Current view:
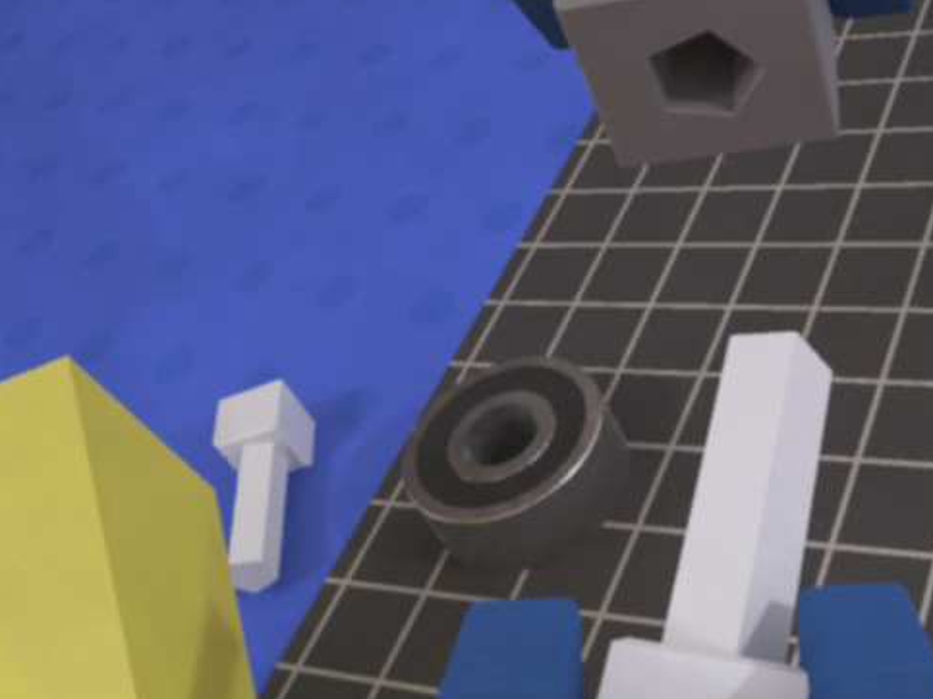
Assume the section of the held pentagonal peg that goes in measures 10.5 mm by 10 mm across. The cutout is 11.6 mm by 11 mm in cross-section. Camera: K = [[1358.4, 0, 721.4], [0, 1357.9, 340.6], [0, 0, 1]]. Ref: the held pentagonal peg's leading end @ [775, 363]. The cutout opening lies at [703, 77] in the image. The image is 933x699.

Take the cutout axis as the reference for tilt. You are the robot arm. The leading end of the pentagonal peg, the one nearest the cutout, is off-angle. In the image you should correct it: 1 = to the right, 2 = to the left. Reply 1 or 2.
2

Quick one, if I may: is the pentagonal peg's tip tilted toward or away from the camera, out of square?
Away

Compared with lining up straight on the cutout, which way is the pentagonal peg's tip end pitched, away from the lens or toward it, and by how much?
Away from the lens, 4°

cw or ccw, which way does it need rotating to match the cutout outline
ccw

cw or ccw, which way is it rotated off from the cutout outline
cw

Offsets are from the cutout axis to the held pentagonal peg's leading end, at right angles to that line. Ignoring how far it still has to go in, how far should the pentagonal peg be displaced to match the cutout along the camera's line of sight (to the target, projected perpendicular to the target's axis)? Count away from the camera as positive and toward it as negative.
-11.8 mm

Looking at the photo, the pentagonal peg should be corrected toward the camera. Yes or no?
Yes

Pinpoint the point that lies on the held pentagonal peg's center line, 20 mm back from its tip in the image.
[741, 539]

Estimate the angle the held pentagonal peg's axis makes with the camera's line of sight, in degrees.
52

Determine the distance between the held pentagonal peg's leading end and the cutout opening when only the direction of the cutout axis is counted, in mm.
27.0

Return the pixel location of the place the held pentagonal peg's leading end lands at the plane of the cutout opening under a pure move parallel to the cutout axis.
[774, 158]

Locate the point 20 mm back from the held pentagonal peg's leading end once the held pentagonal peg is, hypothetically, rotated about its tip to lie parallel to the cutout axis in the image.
[776, 549]
